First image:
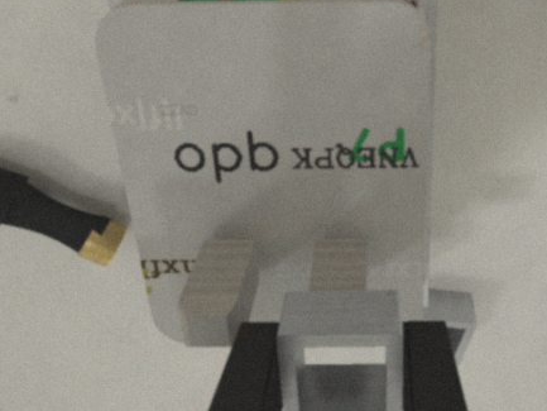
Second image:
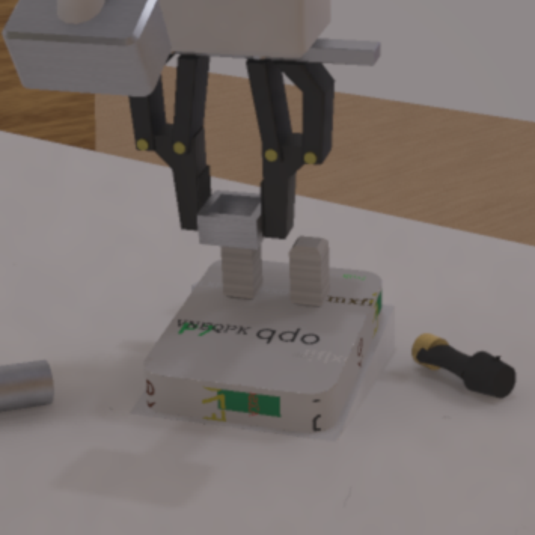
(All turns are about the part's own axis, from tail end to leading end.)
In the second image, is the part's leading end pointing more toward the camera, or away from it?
Away
